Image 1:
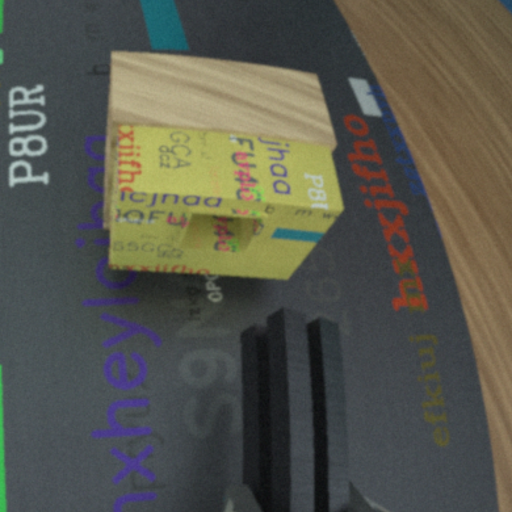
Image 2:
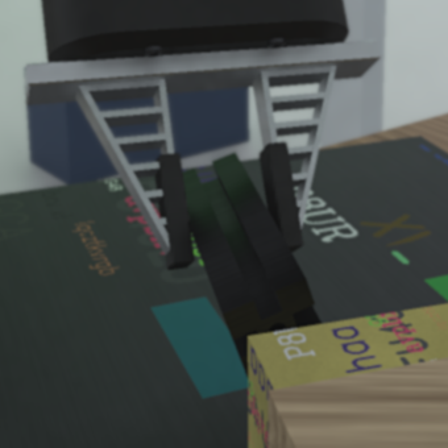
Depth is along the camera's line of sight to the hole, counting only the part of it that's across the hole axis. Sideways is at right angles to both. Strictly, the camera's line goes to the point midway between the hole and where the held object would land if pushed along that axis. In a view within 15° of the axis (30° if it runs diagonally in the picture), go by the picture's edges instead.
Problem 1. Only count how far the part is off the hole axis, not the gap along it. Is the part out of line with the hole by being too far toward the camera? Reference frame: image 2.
Yes
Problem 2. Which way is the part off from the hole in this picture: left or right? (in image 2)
left
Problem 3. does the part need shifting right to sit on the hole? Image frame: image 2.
yes
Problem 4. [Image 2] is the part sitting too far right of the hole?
no
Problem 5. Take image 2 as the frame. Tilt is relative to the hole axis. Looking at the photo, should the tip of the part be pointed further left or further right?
It should be pointed further right.
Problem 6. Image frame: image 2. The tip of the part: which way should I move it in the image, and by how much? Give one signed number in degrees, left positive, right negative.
-2°
